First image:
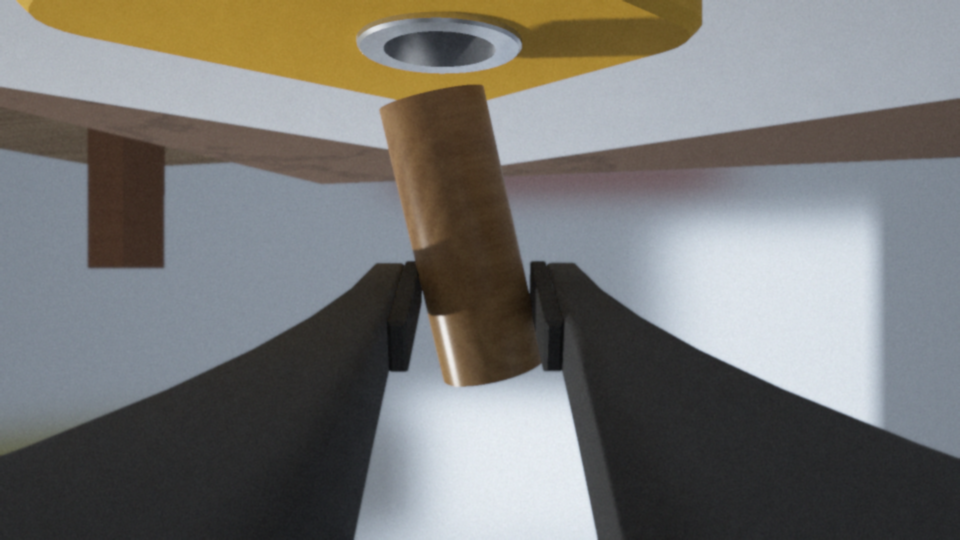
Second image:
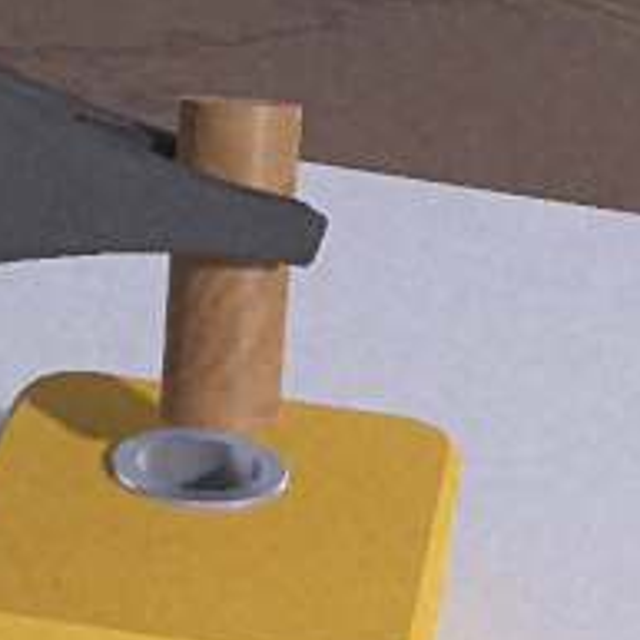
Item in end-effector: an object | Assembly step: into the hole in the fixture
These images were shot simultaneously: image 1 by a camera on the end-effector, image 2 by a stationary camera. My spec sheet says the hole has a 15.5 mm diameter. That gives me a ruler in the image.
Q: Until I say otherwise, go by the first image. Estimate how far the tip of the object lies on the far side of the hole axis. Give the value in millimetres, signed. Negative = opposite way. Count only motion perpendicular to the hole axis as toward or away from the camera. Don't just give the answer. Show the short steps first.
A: The first image: leading end at (431, 98), hole at (439, 50)
The second image: leading end at (219, 420), hole at (199, 464)
Let g be the gap along the axis, d the offset away from the first image's camera, and s the offset to the right in the first image
s ≈ -1.2 mm
In the first image it looks 6.5 mm out along the axis: 0.95 g + 0.3 d = 6.5
In the second image it looks 1.9 mm across the axis (right is positive): 0.85 d - 0.52 s = 1.9
Solving: g = 6.4 mm, d = 1.5 mm
Final answer: 1.5

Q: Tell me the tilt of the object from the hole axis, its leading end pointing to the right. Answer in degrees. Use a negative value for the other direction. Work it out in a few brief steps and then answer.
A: Leading end at (431, 98)
30 mm back along its center line: (478, 304)
If it were straight, that would be at (431, 312)
The difference has a component of 47.8 px to the right
At about 7.01 px/mm, that's 47.8 / 7.01 = 6.8 mm
Its rear end leans asin(6.8 / 30) = 13° that way, so its leading end points to the left
Final answer: -13

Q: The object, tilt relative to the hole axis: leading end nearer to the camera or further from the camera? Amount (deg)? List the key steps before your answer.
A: If it were straight, the object would be seen about 76° from end-on
It's seen about 82° from end-on
Its rear end leans 82 - 76 = 6° further from the camera, so its leading end points nearer to the camera
Final answer: nearer, 6°

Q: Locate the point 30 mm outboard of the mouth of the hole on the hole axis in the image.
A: (439, 267)

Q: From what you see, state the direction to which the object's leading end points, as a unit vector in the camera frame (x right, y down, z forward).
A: [-0.22, -0.97, -0.12]

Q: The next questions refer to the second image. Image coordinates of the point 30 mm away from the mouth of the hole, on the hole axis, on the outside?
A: (220, 241)

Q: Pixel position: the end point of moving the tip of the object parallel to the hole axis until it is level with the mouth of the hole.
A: (214, 466)

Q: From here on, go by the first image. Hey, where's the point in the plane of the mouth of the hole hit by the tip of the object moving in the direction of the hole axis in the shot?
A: (431, 53)

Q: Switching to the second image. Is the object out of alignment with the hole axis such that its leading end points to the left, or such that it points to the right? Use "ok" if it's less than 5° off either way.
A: ok

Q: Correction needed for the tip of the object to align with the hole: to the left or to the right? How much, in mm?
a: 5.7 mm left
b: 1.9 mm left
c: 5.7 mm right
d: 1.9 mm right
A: b

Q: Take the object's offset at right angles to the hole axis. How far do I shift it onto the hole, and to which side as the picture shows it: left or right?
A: 1.9 mm to the left
